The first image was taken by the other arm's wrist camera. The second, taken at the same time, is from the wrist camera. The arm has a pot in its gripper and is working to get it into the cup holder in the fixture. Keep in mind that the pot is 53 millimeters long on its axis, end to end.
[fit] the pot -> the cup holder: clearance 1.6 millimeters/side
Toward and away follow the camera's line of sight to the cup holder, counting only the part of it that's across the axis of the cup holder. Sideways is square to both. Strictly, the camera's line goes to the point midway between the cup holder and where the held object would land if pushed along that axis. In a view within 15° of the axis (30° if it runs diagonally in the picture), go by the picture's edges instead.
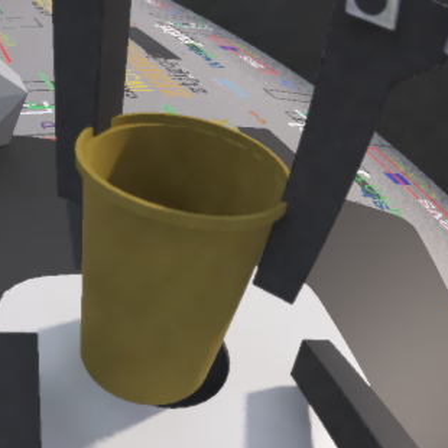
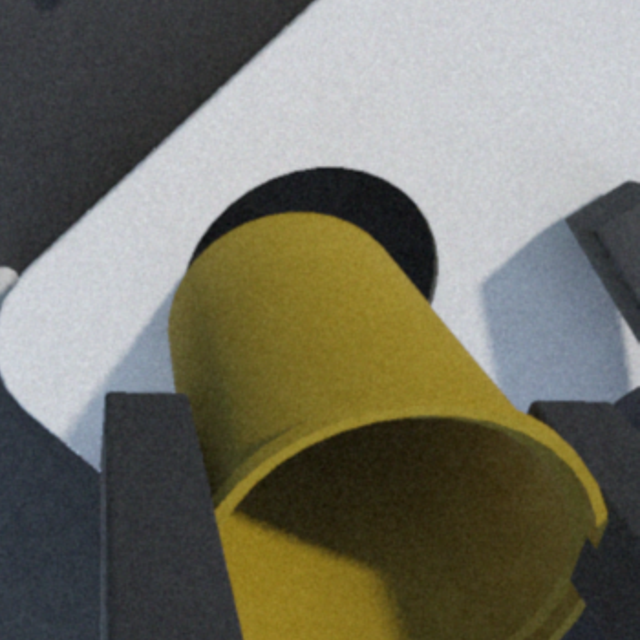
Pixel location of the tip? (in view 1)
(145, 350)
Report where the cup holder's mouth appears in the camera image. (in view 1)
(163, 349)
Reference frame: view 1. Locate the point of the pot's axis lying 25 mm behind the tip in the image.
(163, 273)
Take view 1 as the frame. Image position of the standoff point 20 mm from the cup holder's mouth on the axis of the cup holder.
(182, 291)
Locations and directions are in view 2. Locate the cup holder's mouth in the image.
(309, 292)
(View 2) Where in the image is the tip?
(284, 323)
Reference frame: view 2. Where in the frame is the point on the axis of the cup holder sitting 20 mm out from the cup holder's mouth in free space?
(351, 363)
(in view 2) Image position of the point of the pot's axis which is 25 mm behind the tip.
(326, 421)
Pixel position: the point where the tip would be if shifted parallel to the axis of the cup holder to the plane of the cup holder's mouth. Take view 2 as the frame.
(282, 319)
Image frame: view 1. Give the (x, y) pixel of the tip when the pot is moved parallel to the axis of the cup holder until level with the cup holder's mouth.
(144, 353)
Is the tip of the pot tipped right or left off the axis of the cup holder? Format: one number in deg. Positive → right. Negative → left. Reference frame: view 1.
2
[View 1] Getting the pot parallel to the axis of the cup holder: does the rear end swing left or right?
Right
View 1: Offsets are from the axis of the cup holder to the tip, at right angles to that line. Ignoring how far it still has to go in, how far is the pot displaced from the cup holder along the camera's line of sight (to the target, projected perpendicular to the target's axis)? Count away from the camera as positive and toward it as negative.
-3.2 mm
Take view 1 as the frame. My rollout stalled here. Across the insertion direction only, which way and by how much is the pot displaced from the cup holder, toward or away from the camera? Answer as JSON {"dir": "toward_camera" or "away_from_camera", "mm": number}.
{"dir": "toward_camera", "mm": 3.2}
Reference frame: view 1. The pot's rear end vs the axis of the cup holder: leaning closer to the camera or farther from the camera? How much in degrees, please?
0°
